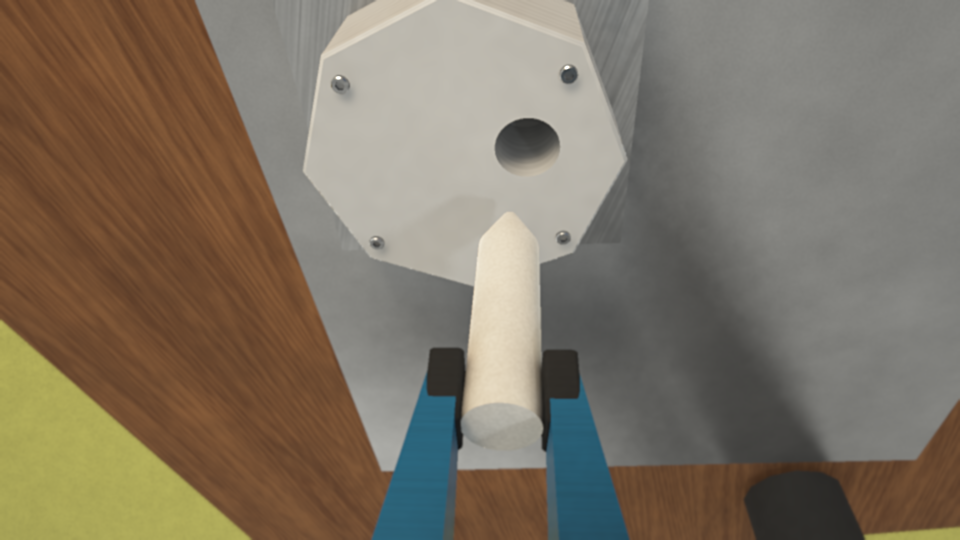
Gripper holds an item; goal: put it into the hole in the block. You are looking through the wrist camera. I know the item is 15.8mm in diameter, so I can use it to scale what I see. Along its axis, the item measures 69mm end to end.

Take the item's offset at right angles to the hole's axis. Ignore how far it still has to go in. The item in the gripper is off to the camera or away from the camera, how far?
Away from the camera, 14.1 mm.
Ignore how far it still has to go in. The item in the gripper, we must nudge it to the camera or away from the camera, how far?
To the camera, 14.1 mm.
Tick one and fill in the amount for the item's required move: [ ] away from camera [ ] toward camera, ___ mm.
Toward camera, 14.1 mm
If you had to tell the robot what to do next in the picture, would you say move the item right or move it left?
I'd say move it right.
